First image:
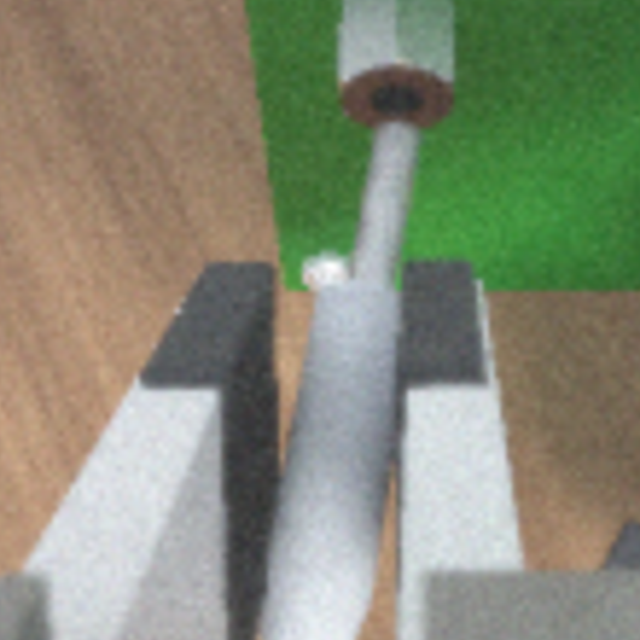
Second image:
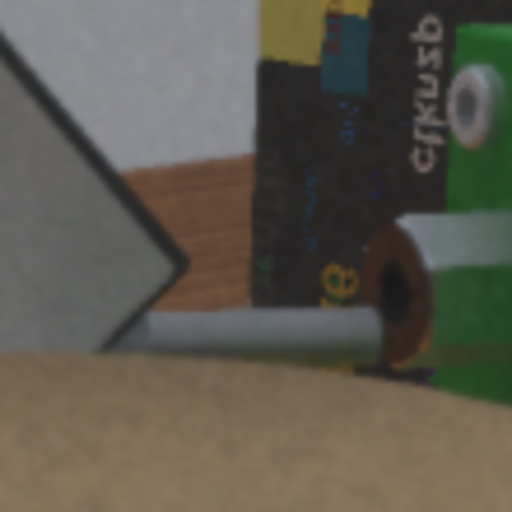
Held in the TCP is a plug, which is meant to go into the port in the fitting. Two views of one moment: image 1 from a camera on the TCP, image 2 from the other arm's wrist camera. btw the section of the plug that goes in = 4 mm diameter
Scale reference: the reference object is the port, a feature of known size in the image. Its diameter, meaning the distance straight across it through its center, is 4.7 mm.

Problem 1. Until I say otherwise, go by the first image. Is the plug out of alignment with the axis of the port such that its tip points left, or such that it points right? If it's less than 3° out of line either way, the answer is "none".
Right
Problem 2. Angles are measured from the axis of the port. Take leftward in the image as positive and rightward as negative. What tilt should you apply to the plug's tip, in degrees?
8°
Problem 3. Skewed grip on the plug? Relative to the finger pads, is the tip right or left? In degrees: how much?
Right, 8°
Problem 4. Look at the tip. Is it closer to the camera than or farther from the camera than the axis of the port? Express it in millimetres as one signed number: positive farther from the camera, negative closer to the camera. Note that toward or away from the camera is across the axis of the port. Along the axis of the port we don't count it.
3
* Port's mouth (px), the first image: (396, 99)
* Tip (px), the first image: (399, 130)
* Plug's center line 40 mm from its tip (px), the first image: (321, 556)
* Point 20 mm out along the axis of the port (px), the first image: (394, 300)
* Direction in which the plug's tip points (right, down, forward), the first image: [0.13, -0.84, 0.52]
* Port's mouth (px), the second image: (394, 293)
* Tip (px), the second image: (379, 336)
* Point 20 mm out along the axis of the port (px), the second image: (134, 307)
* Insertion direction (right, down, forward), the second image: [0.85, -0.10, 0.51]
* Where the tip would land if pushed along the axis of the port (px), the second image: (394, 335)
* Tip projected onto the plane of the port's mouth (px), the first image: (399, 119)
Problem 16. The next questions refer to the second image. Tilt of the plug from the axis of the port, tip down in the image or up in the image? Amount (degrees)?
Down, 2°
